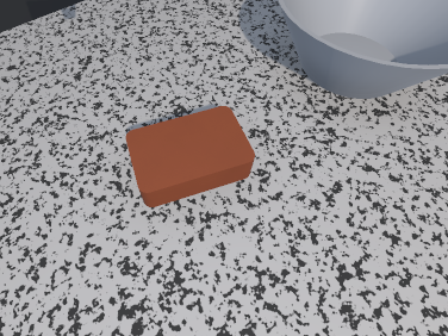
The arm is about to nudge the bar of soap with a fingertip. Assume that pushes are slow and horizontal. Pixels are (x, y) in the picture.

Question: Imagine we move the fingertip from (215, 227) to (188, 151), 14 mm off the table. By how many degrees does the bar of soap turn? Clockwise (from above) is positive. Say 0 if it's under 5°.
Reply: 0
